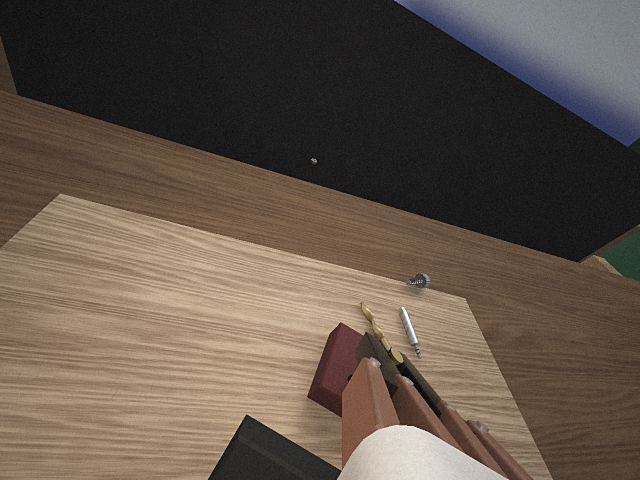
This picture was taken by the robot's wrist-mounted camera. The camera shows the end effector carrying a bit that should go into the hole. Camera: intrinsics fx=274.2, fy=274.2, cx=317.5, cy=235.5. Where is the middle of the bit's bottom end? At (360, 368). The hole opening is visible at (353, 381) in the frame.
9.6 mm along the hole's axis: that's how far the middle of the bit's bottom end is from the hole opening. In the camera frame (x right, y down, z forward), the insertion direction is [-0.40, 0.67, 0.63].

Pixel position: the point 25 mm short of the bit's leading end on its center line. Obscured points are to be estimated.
(370, 365)

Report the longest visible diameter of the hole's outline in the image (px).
14

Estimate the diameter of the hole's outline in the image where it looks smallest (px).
10

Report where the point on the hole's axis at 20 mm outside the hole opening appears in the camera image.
(366, 371)

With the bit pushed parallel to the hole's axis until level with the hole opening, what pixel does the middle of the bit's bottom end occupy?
(354, 373)

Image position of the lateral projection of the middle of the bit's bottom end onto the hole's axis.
(359, 376)

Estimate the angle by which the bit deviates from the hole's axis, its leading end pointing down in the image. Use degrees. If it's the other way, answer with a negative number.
-4

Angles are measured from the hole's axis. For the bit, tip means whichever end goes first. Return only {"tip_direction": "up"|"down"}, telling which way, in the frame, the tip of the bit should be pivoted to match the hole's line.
{"tip_direction": "down"}

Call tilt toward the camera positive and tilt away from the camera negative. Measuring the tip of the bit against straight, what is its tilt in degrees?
-21°

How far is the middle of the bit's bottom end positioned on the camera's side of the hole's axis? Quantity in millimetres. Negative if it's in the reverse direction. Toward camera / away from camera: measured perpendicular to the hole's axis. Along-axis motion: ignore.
-4

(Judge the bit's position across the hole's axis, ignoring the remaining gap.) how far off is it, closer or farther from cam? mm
farther, 4 mm

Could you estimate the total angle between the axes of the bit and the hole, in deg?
22
